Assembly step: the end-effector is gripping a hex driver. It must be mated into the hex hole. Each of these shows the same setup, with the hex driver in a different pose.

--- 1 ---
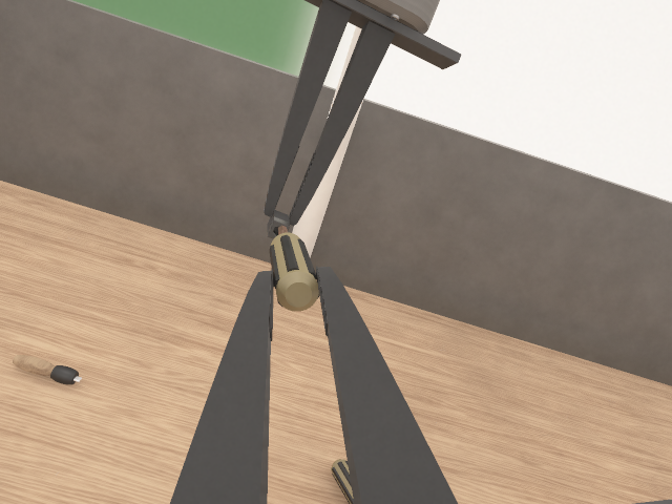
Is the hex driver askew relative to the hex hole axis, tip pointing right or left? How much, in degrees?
Left, 2°
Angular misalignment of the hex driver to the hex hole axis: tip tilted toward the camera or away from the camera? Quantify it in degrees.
Away, 2°
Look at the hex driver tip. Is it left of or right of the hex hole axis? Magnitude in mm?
Right, 2.1 mm
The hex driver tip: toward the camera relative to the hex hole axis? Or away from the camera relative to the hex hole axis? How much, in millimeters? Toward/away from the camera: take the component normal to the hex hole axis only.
Toward, 4.1 mm
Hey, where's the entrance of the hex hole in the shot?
(278, 231)
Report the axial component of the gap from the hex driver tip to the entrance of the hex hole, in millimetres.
10.3 mm

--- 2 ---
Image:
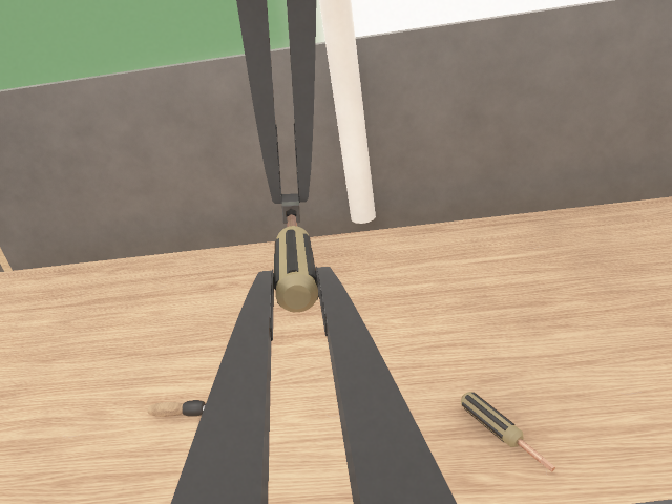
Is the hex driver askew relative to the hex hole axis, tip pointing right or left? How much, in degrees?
0°
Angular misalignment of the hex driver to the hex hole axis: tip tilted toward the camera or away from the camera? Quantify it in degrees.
0°
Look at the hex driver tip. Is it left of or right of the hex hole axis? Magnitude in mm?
0.0 mm
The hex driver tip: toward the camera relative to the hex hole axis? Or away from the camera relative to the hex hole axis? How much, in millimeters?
0.0 mm
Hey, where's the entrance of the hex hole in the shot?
(291, 214)
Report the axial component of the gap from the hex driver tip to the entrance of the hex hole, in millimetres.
7.7 mm

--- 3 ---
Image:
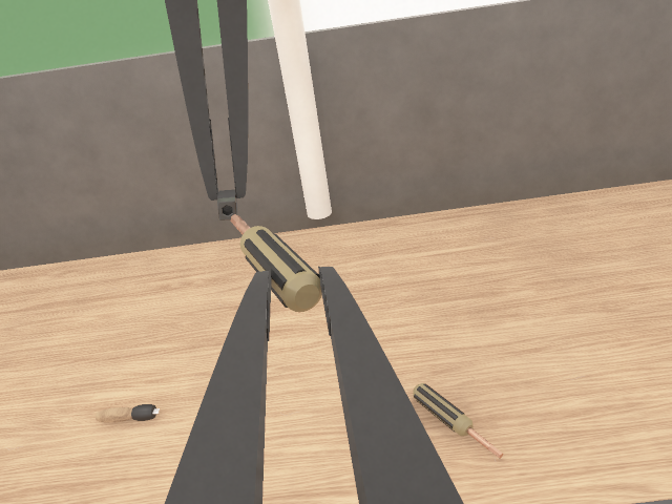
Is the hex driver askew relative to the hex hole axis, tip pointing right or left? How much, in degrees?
Left, 17°
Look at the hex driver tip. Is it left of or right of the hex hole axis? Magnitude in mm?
Right, 4.1 mm
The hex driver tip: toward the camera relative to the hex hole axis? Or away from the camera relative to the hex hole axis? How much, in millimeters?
Away, 0.3 mm
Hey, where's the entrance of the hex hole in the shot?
(227, 210)
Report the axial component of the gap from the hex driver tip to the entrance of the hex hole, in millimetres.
11.4 mm

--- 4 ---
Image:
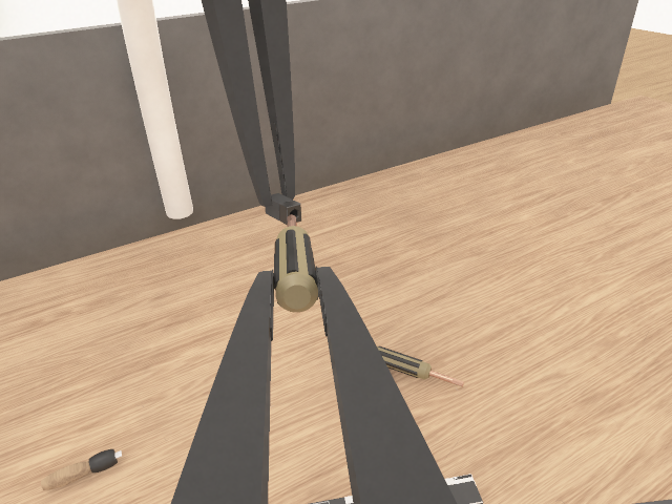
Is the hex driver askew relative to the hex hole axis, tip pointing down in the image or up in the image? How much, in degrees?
Up, 15°
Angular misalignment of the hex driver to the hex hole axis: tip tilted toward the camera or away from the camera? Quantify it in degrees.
Away, 28°
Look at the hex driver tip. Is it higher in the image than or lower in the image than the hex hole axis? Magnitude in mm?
Lower, 2.8 mm
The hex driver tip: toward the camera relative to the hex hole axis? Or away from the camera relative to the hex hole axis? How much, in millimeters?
Toward, 3.5 mm
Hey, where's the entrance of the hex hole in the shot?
(294, 214)
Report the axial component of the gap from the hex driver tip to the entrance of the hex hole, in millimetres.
4.0 mm

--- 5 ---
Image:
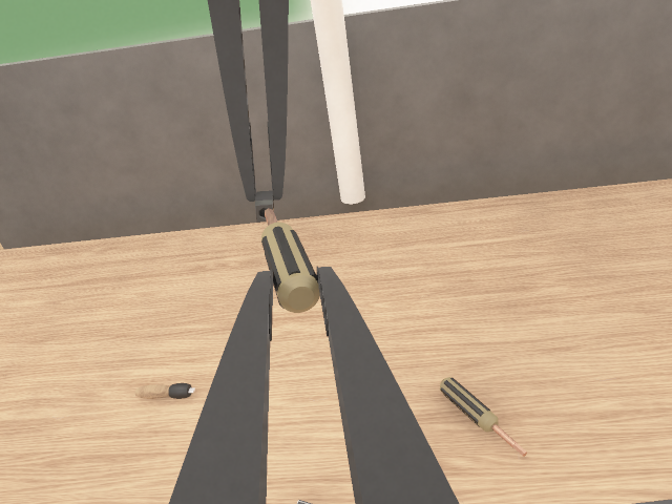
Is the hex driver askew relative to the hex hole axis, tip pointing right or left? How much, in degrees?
Left, 8°
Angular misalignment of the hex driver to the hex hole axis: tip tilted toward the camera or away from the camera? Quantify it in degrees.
Away, 1°
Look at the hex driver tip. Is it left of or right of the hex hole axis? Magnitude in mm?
Right, 2.2 mm
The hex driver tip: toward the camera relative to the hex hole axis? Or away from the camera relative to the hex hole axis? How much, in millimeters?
Toward, 5.1 mm
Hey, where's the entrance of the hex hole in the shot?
(264, 213)
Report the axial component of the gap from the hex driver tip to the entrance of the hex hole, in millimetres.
11.6 mm

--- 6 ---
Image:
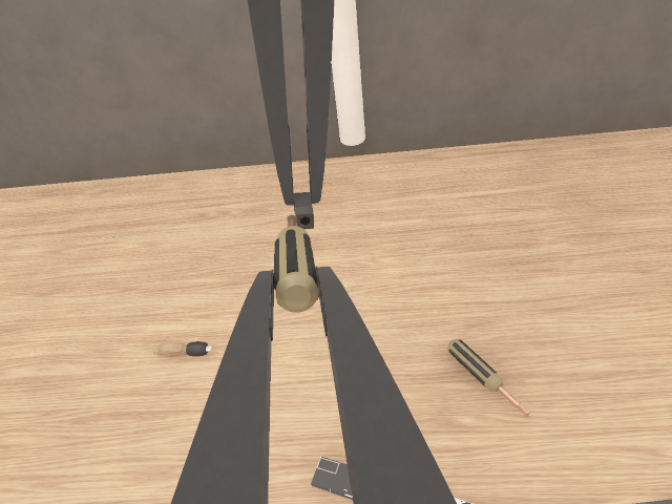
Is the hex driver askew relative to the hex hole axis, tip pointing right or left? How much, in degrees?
Right, 1°
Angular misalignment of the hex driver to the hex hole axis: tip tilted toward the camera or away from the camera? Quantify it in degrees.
Away, 14°
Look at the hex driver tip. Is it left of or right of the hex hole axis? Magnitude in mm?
Left, 7.0 mm
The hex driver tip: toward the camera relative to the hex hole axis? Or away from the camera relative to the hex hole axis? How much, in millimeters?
Toward, 5.7 mm
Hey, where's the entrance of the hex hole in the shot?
(305, 221)
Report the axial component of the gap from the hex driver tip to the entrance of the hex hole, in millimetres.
4.2 mm

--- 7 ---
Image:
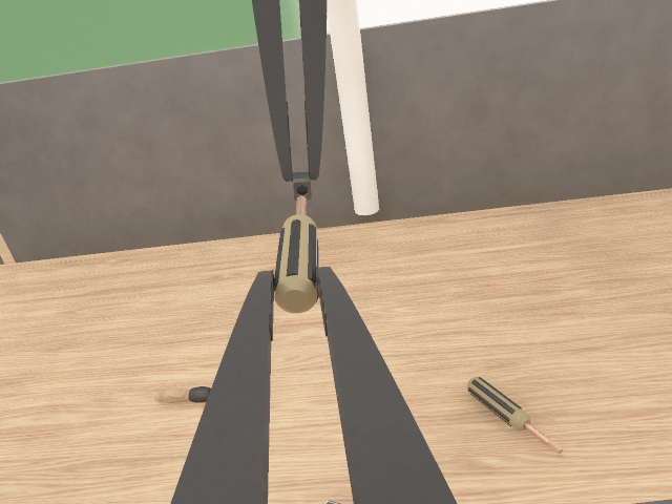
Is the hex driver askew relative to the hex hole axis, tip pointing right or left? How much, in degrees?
Right, 5°
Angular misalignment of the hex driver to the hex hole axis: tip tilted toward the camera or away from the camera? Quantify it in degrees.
Toward, 7°
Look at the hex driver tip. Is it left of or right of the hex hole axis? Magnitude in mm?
Left, 1.1 mm
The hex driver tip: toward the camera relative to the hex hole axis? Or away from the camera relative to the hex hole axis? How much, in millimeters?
Away, 1.0 mm
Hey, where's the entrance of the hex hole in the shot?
(302, 191)
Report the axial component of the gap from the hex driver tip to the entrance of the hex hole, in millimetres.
13.0 mm

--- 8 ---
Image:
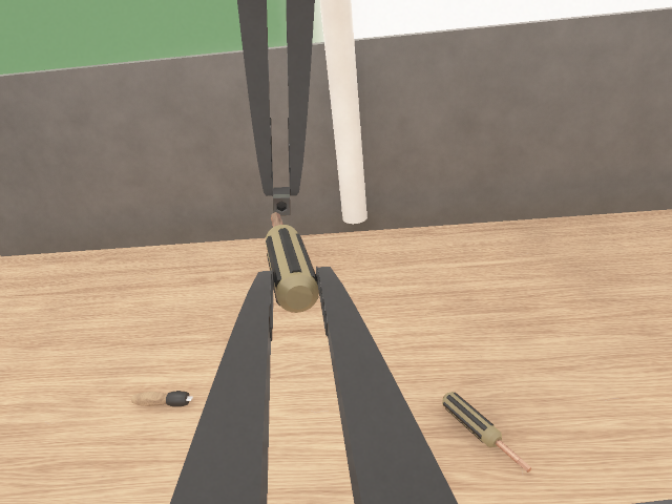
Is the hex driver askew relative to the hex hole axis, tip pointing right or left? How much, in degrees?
Left, 6°
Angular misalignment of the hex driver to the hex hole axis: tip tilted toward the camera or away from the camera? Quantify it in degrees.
Toward, 1°
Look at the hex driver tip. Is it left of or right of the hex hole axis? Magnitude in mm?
Left, 3.3 mm
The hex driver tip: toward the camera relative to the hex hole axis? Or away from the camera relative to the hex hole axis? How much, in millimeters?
Away, 0.9 mm
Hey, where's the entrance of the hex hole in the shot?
(281, 206)
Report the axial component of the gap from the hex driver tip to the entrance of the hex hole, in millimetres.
14.6 mm
